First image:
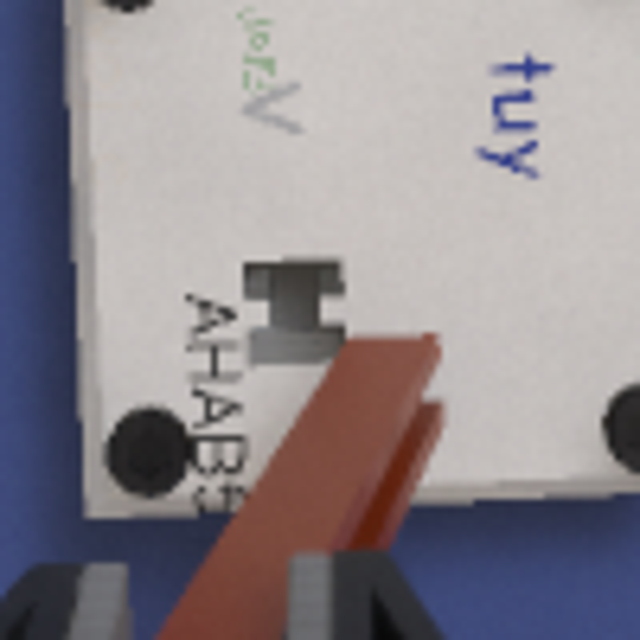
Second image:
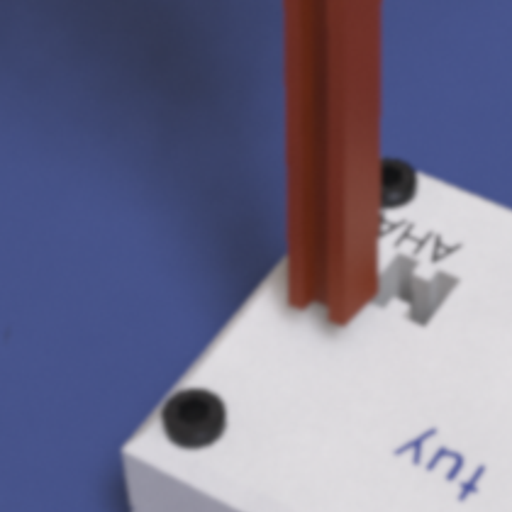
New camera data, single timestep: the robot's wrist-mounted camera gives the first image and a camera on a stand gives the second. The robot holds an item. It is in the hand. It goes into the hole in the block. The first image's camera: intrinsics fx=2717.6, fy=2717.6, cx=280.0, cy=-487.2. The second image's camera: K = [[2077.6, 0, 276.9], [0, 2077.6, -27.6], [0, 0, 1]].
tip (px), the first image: (397, 379)
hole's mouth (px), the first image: (294, 312)
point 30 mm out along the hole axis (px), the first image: (286, 390)
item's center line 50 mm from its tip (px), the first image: (270, 614)
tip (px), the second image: (333, 299)
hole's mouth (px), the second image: (411, 289)
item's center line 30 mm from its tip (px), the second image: (333, 58)
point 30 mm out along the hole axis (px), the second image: (407, 85)
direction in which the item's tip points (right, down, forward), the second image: [0.02, 0.88, 0.48]
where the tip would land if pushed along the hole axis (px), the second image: (334, 318)
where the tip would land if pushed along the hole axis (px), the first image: (396, 372)
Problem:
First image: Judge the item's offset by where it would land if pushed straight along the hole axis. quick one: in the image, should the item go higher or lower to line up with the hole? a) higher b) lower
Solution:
a
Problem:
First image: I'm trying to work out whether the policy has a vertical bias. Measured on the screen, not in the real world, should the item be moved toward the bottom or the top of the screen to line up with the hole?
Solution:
Top
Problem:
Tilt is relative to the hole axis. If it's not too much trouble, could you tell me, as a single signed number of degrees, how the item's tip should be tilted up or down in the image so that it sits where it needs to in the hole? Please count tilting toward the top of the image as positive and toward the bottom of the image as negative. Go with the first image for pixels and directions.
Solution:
-4°
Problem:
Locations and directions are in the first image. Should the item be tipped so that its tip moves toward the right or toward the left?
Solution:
Its tip should move toward the left.
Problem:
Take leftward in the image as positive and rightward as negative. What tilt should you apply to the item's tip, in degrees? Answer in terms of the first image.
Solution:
10°
